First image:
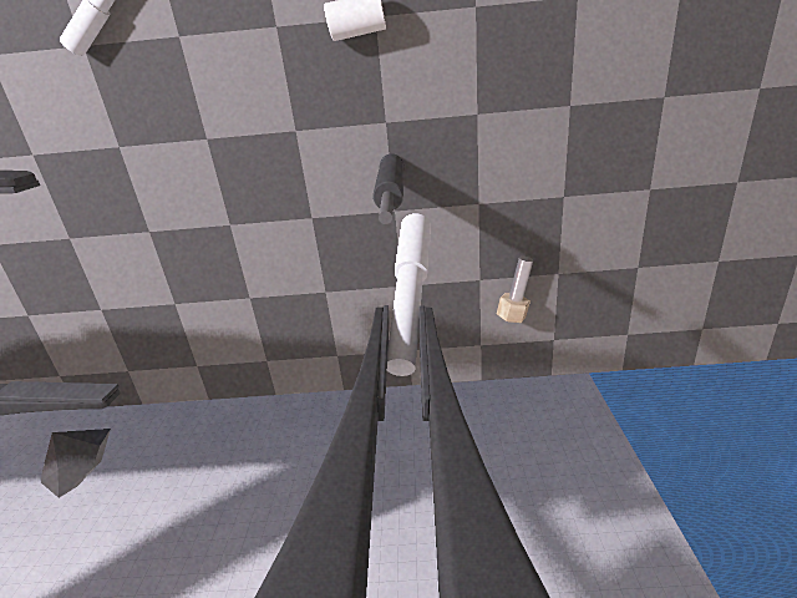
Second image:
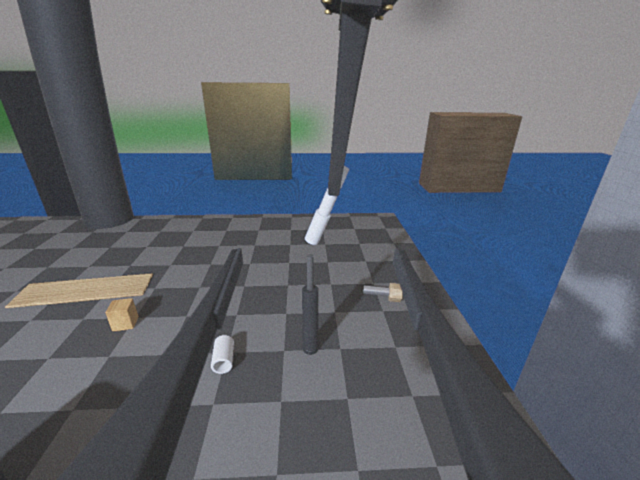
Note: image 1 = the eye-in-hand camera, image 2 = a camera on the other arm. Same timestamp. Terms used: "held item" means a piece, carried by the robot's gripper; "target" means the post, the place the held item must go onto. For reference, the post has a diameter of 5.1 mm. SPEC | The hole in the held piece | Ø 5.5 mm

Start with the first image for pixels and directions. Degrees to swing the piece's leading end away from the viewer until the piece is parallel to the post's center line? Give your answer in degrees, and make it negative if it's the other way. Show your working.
Leading end at (416, 225)
50 mm back along its center line: (403, 336)
If it were straight, that would be at (420, 287)
The difference has a component of 55.7 px away from the viewer
At about 3.21 px/mm, that's 55.7 / 3.21 = 17.4 mm
Its back end leans asin(17.4 / 50) = 20° that way, so its leading end points toward the viewer
=> 20

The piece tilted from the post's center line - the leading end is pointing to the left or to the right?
Right

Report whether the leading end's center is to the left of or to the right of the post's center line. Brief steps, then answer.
Leading end at (416, 225), post at (385, 217)
Gap along the axis ≈ 6.9 mm
Pushed straight on, it lands at (415, 219)
Its miss has a component of 30.5 px to the right
Scale that way ≈ 2.71 px/mm
Offset = 30.5 / 2.71 = 11.3 mm
=> Right
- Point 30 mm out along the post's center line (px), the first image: (381, 247)
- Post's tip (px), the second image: (310, 255)
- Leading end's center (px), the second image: (311, 240)
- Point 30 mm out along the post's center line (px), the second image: (310, 217)
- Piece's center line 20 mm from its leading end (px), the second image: (321, 218)
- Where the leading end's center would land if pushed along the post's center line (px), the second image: (311, 248)

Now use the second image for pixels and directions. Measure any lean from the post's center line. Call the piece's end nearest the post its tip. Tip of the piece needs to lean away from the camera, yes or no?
No

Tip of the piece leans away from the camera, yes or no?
Yes
